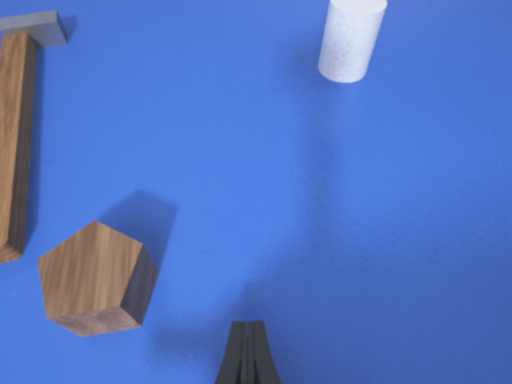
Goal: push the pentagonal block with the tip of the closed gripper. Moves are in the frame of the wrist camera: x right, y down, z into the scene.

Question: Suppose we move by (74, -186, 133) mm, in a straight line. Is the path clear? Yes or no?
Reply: No

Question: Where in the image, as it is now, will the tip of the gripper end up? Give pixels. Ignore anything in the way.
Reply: (341, 42)

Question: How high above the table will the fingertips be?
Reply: 15 mm
